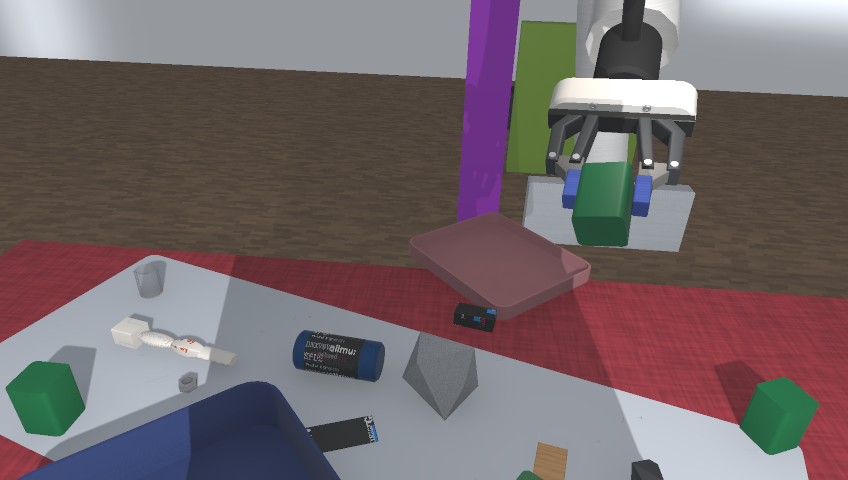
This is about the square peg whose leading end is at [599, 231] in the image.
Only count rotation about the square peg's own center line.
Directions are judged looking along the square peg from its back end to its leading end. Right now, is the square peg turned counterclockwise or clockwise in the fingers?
Clockwise

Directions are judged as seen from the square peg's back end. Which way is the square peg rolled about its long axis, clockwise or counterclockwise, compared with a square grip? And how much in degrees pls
Clockwise, 10 degrees

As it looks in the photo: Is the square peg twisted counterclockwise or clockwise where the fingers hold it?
Counterclockwise

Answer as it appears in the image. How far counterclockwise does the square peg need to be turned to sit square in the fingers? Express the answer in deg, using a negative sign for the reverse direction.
-10
